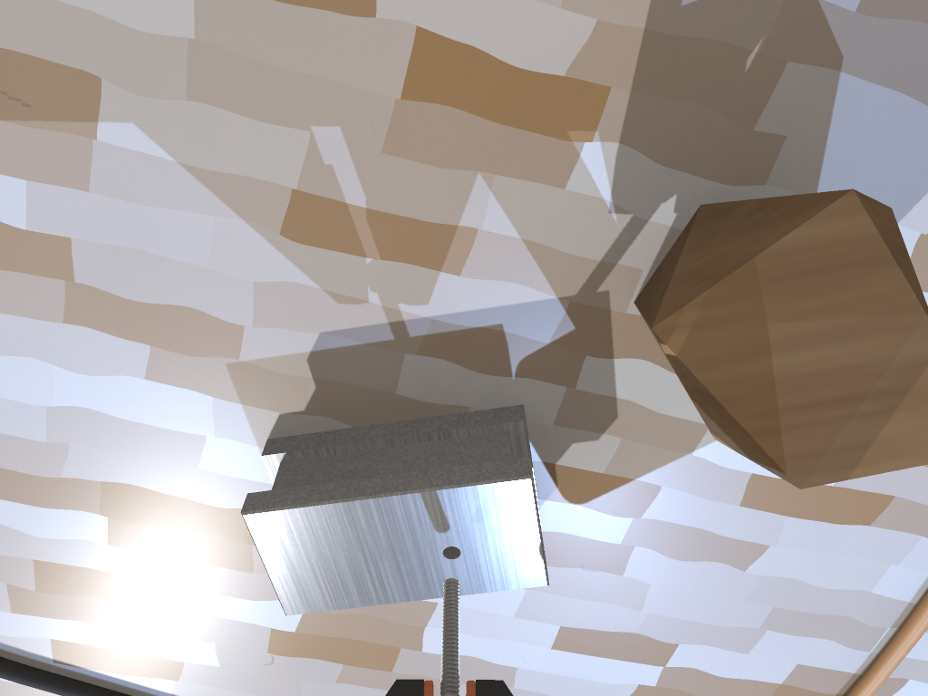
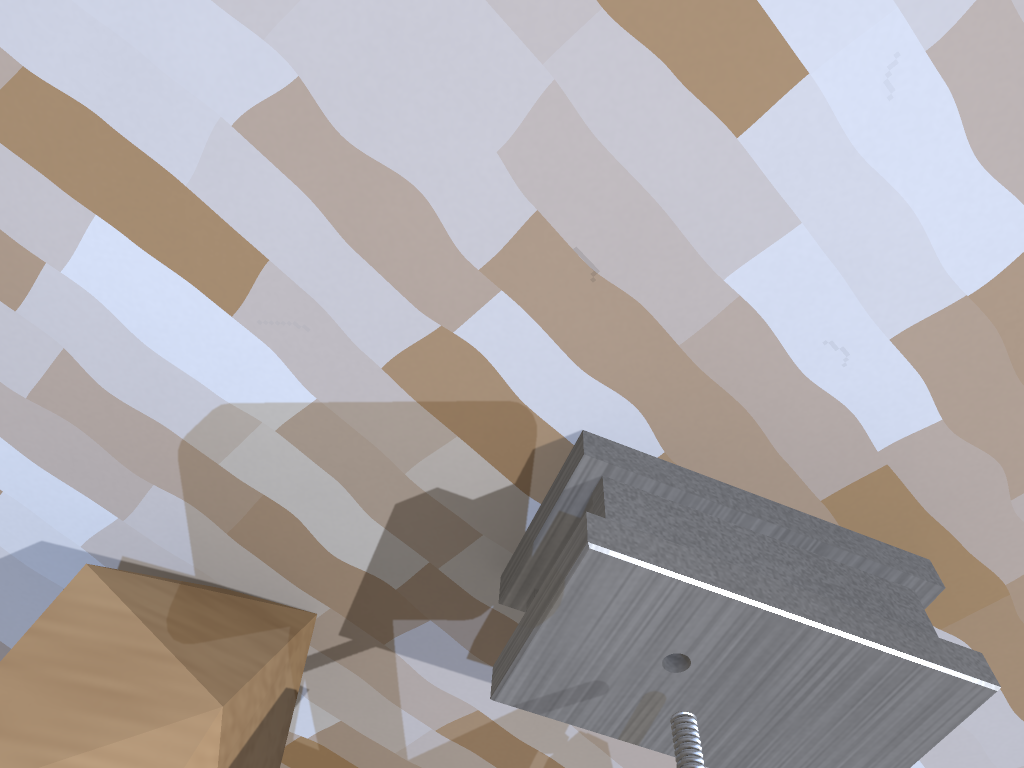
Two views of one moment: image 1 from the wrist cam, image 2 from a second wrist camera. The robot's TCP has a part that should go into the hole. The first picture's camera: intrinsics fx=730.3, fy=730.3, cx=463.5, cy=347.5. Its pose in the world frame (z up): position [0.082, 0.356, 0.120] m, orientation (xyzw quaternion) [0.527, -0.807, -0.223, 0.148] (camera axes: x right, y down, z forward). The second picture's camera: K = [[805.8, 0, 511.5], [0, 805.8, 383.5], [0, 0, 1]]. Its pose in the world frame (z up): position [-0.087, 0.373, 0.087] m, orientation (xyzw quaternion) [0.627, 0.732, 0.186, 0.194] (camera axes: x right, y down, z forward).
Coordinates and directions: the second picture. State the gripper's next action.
It's lined up and straight, so guide it straight in.
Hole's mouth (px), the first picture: x=451, y=552
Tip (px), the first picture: x=451, y=583
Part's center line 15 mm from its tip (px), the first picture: x=450, y=656
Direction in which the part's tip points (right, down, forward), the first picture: [0.00, -0.52, 0.86]
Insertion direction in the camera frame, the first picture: [0.00, -0.52, 0.86]
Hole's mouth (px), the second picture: x=676, y=663
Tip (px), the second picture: x=683, y=718
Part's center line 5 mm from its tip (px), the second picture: x=689, y=760
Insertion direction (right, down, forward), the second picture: [0.05, -0.52, 0.86]
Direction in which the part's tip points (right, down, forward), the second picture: [0.05, -0.52, 0.86]
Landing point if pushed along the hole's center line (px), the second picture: x=675, y=664
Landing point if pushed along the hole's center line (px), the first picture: x=451, y=552

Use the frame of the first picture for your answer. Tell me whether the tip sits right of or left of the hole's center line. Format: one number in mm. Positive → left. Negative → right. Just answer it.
0
